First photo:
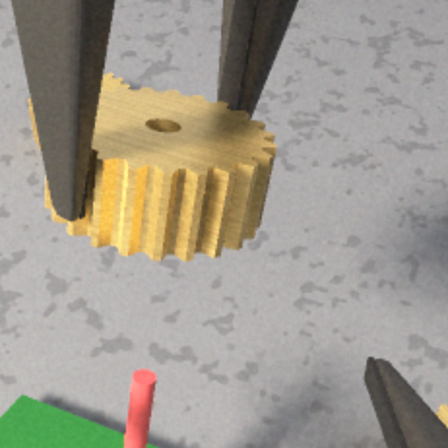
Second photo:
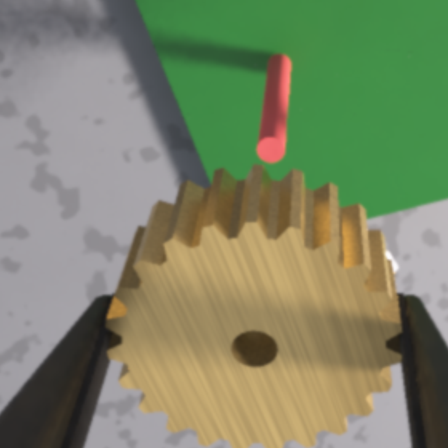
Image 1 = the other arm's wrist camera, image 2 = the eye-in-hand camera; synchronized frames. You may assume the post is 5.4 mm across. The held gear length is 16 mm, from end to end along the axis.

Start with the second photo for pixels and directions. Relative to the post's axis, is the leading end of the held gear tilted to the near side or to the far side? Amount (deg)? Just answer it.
0°

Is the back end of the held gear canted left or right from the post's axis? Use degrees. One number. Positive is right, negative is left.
0

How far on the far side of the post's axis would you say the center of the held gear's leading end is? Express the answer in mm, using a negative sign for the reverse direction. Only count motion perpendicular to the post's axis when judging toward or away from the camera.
3.2
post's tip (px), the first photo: [144, 376]
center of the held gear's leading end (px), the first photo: [153, 206]
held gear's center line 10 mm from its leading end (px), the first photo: [159, 157]
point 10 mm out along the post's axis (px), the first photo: [149, 340]
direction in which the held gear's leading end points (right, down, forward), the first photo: [-0.12, 0.81, 0.58]
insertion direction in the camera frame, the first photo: [-0.12, 0.81, 0.58]
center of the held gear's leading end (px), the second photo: [260, 283]
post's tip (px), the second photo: [270, 149]
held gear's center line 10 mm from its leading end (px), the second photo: [257, 322]
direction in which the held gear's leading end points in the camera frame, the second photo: [0.00, -0.55, 0.83]
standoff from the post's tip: 40.9 mm
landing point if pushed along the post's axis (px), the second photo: [271, 164]
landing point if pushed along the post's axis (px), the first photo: [133, 370]

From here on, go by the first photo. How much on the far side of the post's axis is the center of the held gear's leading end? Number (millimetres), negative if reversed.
1.9

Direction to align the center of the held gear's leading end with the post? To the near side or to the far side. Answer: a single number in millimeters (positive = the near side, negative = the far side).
1.9

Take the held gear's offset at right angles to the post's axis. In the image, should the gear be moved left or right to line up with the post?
Right

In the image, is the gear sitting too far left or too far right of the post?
Left
